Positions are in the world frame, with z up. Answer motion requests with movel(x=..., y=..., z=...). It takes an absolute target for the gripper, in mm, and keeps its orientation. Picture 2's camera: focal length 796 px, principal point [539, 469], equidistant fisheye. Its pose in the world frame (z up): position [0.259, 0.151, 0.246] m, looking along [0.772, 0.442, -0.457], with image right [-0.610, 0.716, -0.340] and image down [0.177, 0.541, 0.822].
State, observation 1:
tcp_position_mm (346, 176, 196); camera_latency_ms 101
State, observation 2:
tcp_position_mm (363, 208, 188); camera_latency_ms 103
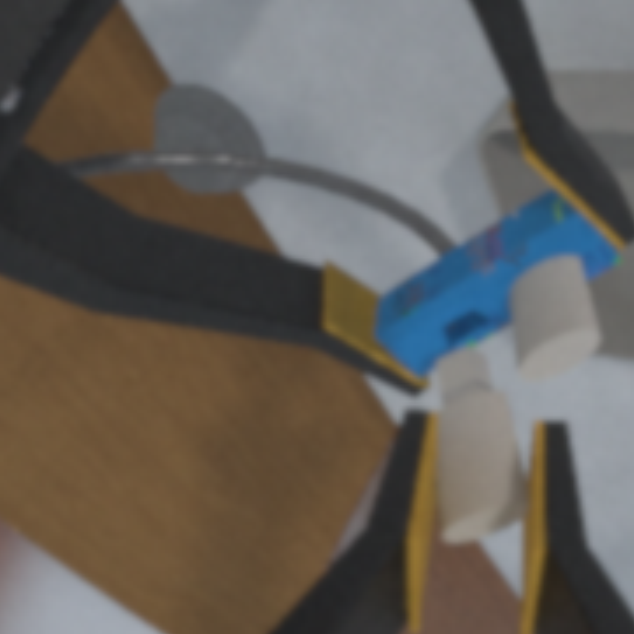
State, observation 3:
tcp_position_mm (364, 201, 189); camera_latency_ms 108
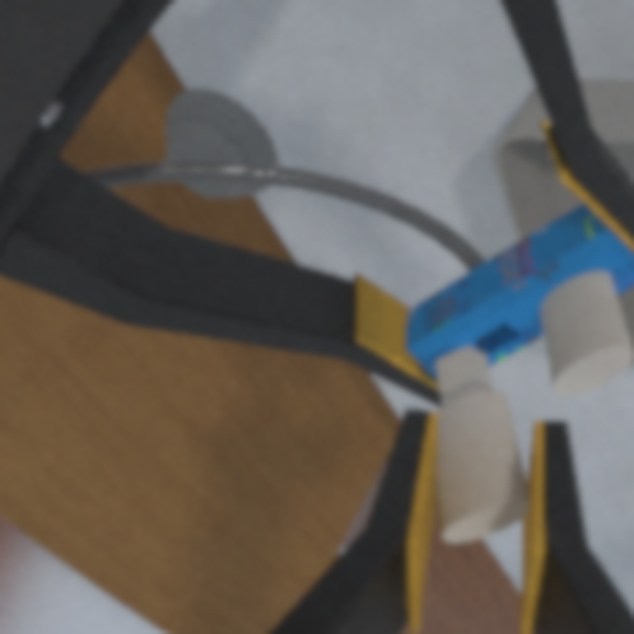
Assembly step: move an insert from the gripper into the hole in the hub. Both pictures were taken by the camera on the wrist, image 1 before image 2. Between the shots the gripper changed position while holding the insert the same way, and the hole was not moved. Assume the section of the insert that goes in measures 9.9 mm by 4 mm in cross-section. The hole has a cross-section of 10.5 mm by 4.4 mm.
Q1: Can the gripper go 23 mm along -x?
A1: movel(x=341, y=201, z=189)
